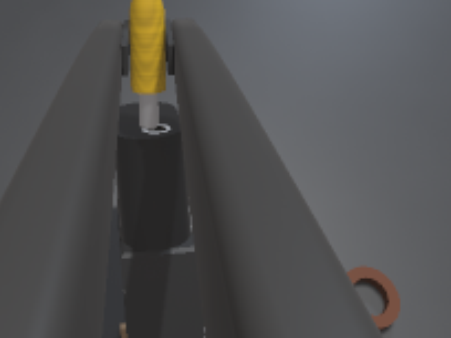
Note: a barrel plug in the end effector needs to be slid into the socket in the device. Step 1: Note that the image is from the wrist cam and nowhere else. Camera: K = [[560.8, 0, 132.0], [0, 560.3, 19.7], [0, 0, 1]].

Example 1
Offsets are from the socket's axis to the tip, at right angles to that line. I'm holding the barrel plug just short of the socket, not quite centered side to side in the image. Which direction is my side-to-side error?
Leftward.
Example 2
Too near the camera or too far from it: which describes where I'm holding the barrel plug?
Too near the camera.
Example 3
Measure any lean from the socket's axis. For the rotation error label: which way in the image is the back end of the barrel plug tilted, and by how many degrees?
Right, 3°
